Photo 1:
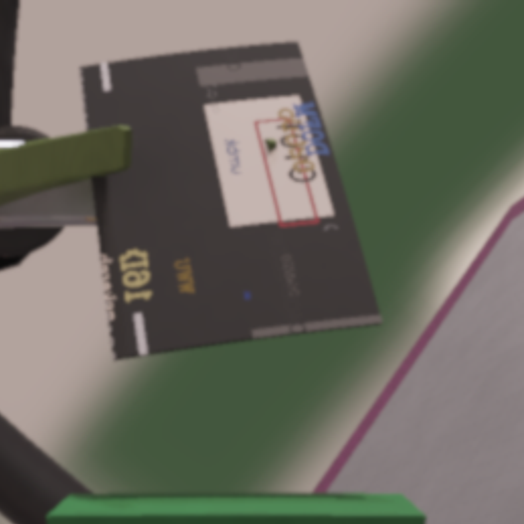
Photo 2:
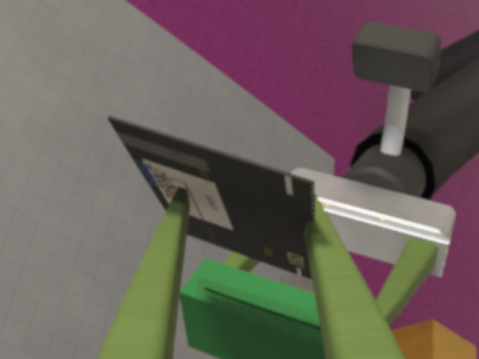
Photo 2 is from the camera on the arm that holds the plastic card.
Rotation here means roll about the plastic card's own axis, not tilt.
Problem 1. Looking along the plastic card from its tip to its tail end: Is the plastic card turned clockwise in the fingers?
no
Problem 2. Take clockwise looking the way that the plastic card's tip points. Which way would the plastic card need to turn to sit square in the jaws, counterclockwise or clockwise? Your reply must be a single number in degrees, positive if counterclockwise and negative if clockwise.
+24
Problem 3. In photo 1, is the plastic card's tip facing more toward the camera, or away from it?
toward
